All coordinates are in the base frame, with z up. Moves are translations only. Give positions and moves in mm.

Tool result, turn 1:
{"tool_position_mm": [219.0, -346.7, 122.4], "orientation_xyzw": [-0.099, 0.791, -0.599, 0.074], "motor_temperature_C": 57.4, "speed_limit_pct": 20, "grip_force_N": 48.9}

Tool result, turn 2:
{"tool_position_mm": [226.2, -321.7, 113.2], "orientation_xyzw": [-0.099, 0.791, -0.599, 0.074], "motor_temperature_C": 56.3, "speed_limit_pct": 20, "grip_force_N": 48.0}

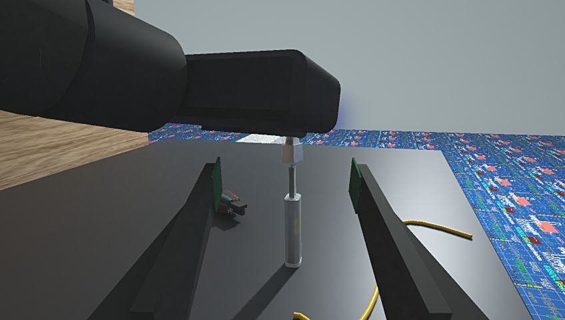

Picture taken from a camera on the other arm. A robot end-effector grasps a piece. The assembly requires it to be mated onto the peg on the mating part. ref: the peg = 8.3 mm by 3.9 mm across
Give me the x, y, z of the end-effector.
[226.2, -321.7, 113.2]
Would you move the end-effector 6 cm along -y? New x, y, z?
[226.2, -381.7, 113.2]
